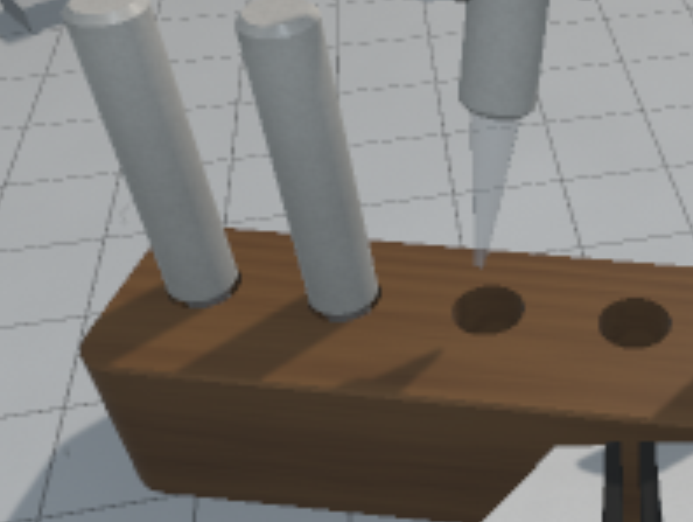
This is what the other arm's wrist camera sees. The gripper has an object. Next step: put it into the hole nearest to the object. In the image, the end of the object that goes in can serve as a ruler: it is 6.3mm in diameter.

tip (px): (479, 265)
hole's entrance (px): (488, 309)
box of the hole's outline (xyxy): [451, 285, 524, 335]
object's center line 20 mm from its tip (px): (494, 122)
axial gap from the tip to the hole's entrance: 9.6 mm
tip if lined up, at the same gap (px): (481, 256)
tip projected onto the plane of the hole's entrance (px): (486, 318)
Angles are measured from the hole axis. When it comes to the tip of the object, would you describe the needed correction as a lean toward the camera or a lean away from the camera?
Away
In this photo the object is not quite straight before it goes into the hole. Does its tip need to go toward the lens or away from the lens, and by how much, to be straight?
Away from the lens, 12°
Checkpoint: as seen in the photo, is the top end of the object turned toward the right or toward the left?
right
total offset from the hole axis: 1.7 mm
